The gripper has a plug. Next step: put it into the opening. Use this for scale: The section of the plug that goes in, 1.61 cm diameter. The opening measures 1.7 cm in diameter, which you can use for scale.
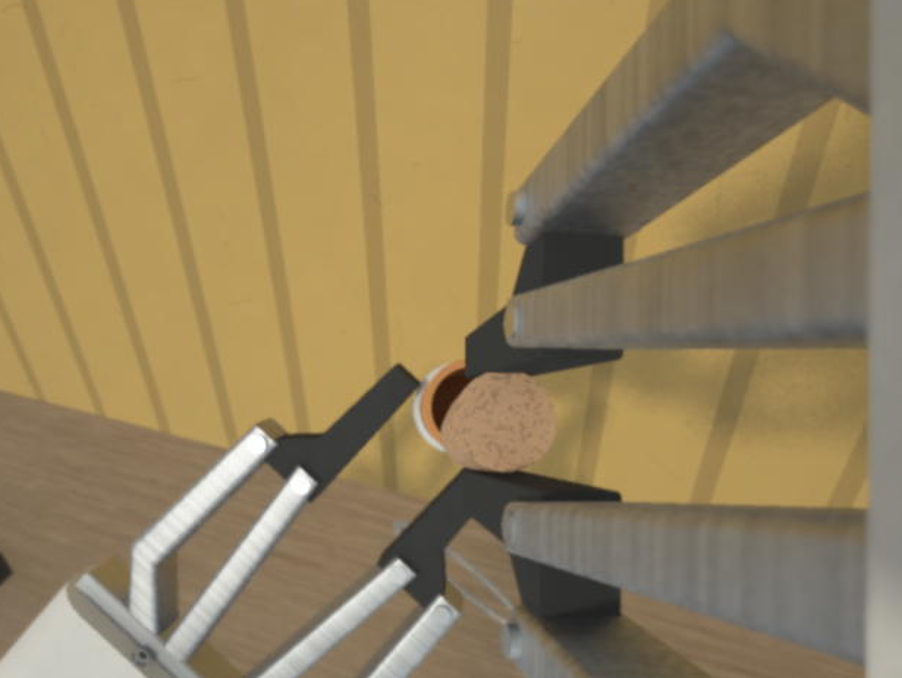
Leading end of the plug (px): [473, 434]
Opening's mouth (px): [471, 407]
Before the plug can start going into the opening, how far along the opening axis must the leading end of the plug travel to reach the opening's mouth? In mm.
Hard to tell when looking along the axis: probably 0 to 8 mm. A look from the side would help.
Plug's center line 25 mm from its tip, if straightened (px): [488, 439]
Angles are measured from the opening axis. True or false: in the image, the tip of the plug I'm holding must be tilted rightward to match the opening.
True
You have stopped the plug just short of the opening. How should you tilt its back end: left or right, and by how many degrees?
Left, 5°
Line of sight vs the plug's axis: 11°
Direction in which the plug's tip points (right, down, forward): [-0.07, 0.10, 0.99]
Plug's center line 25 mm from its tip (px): [499, 423]
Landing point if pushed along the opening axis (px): [473, 434]
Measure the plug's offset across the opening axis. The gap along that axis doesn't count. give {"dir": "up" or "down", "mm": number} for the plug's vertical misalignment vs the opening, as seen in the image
{"dir": "down", "mm": 5.7}
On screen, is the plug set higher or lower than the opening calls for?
lower
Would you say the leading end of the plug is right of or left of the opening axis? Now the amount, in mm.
Right, 0.4 mm
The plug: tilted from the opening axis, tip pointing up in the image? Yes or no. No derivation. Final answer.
No
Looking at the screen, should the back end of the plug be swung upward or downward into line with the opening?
downward
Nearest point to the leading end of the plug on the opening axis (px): [472, 407]
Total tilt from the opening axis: 8°
